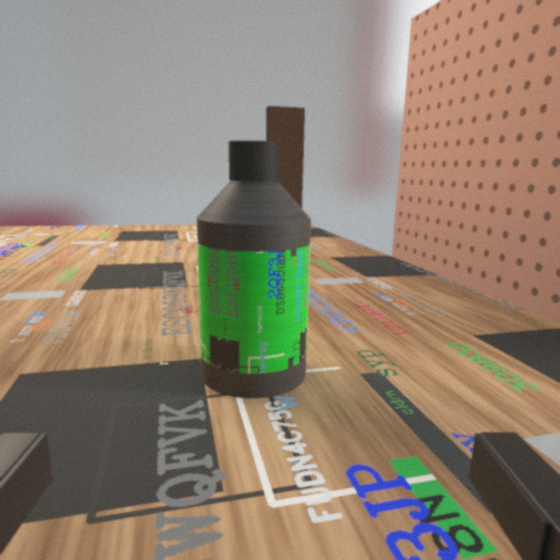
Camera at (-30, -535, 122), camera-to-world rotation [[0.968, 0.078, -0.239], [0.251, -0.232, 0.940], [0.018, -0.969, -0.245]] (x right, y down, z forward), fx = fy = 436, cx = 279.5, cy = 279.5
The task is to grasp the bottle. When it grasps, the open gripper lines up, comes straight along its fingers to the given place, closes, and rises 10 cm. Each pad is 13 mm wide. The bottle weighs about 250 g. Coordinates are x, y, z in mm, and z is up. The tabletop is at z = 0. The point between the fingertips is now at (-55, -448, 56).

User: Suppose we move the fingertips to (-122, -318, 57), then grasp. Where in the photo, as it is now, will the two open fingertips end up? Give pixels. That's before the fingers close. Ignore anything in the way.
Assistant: (123, 288) and (305, 290)

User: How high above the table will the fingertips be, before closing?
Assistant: 57 mm

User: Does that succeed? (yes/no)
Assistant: no

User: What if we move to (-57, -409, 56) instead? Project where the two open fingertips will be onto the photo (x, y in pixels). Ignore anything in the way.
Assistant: (135, 381) and (445, 381)

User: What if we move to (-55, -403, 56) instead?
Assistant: (152, 373) and (451, 374)

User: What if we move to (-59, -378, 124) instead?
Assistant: (168, 161) and (451, 166)

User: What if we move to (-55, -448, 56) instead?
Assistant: (50, 456) and (471, 455)

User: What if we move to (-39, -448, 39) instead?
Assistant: (117, 530) and (535, 527)

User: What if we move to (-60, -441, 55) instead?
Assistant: (56, 438) and (448, 437)
